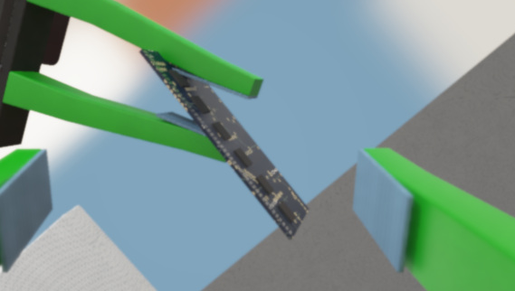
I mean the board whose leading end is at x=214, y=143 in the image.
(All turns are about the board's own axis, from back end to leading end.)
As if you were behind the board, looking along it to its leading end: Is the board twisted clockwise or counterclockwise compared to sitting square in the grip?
counterclockwise
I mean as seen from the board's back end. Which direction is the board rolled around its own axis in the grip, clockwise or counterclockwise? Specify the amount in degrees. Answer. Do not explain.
30° counterclockwise
